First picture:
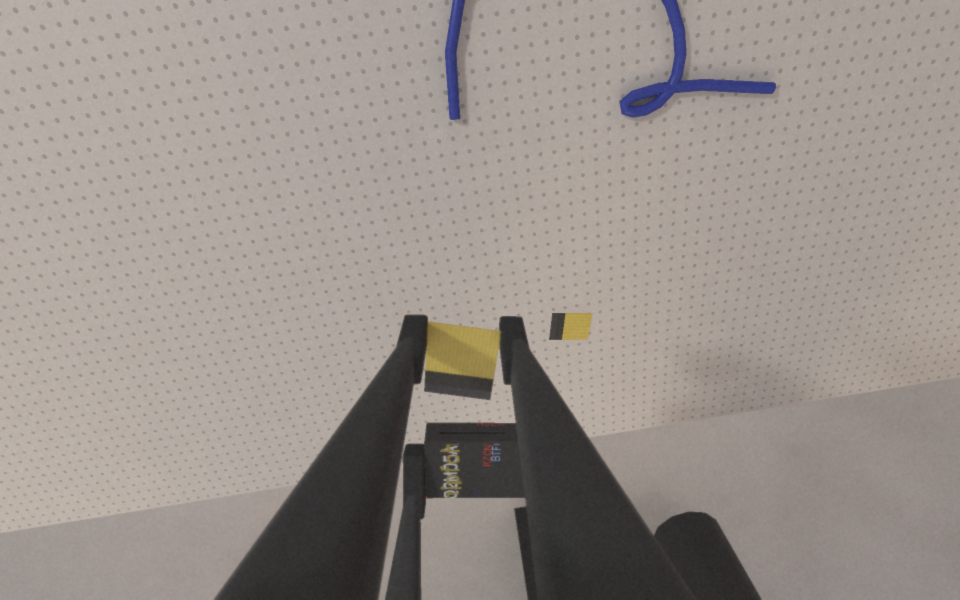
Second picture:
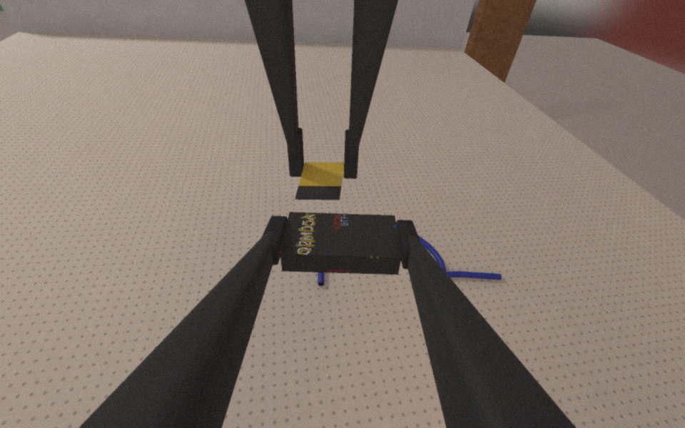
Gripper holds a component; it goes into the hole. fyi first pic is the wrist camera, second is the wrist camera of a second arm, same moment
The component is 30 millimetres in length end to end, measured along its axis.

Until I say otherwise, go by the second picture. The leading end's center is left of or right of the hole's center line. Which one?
left
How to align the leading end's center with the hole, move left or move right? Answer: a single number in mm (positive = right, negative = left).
5.9
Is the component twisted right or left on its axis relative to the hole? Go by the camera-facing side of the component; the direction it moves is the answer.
left
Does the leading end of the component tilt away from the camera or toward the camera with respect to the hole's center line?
away
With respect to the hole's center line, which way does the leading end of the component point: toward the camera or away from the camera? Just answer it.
away
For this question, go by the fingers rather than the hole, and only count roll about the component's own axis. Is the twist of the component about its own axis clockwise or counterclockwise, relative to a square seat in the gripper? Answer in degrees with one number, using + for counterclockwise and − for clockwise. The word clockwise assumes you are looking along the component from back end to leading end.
-5.6
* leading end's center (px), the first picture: [457, 395]
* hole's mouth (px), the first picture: [472, 432]
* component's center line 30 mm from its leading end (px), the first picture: [464, 327]
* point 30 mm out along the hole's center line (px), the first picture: [475, 363]
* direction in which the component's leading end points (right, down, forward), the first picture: [-0.11, 0.83, 0.55]
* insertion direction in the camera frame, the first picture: [-0.04, 0.90, 0.42]
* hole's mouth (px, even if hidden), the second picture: [326, 220]
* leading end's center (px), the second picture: [317, 199]
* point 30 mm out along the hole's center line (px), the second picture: [329, 185]
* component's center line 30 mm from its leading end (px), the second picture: [324, 163]
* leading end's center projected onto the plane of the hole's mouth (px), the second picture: [314, 219]
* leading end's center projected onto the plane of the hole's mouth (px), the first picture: [456, 432]
